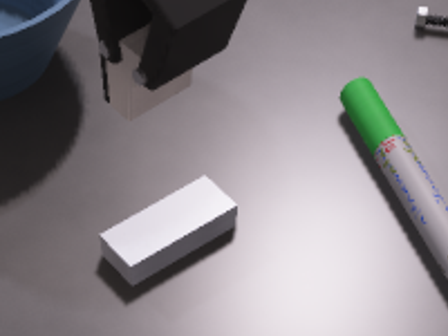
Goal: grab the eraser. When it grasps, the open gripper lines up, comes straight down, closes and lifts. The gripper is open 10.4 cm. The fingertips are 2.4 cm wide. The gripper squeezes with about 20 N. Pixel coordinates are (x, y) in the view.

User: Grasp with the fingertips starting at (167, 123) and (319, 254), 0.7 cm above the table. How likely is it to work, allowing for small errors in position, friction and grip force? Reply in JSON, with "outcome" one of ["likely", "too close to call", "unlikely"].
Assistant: {"outcome": "too close to call"}
